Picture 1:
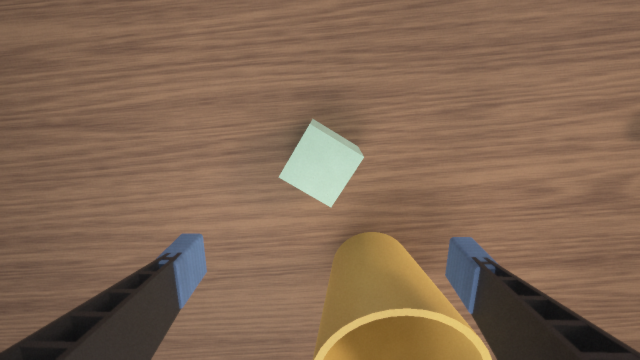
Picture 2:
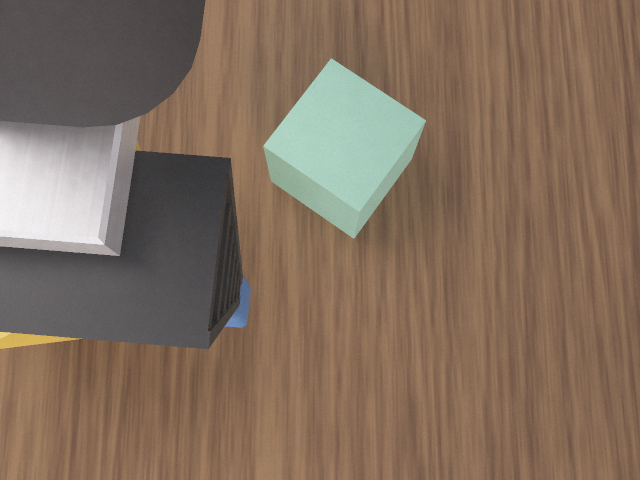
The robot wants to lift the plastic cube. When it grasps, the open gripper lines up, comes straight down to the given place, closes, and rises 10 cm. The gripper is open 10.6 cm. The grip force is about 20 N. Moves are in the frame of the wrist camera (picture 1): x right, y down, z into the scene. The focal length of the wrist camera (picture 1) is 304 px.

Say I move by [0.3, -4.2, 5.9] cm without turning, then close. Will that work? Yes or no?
Yes

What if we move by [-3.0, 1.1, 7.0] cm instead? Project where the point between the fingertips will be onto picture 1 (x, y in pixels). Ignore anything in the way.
[278, 245]

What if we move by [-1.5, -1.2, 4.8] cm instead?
[299, 215]
